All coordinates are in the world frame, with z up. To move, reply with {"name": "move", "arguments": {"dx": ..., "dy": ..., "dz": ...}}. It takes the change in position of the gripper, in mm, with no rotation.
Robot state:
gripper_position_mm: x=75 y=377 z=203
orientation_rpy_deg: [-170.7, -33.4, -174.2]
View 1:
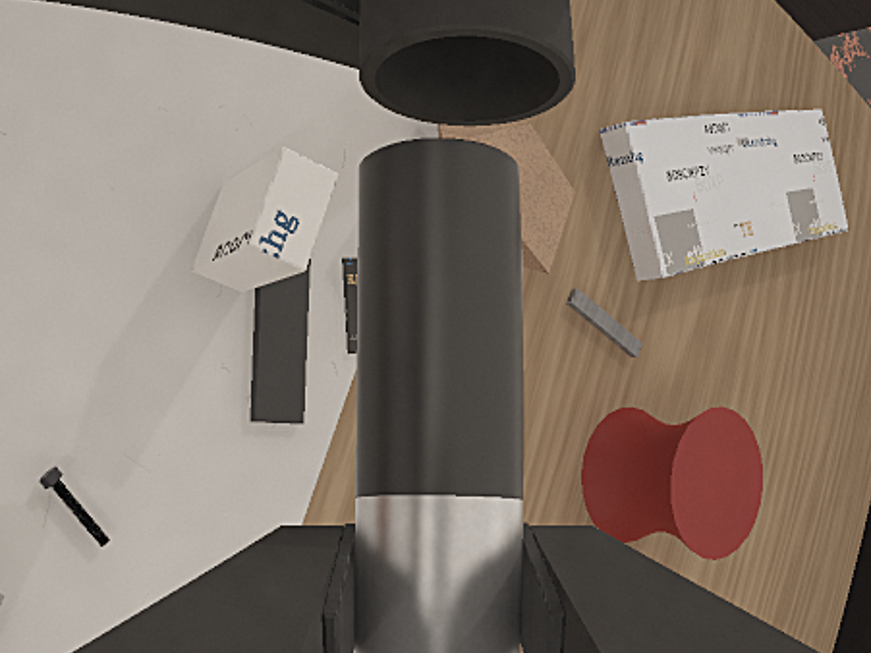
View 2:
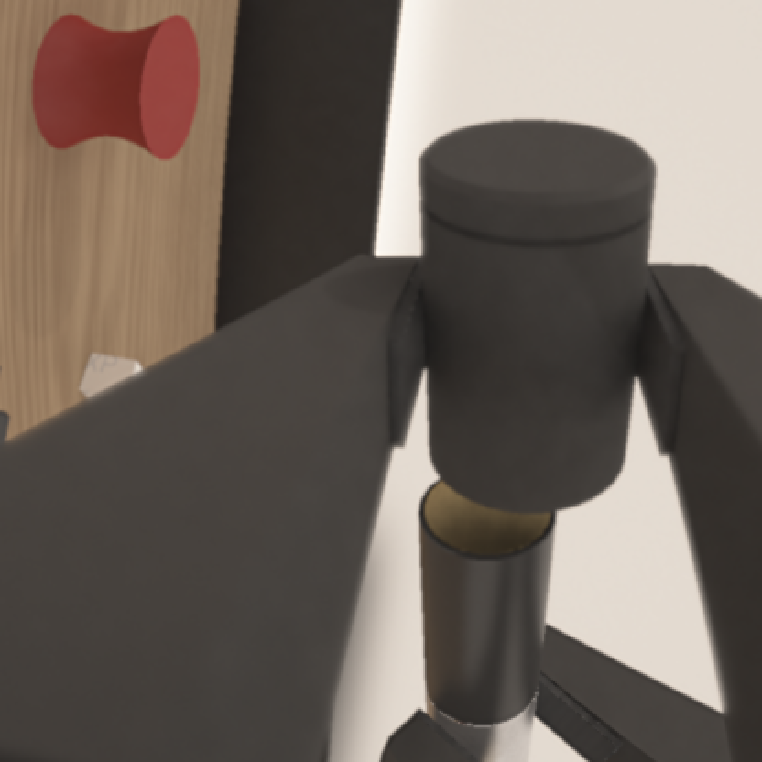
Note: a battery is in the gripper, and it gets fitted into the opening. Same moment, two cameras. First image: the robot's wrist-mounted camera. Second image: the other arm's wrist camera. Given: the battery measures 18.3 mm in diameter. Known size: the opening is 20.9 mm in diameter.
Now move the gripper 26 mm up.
{"name": "move", "arguments": {"dx": 0, "dy": 0, "dz": 26}}
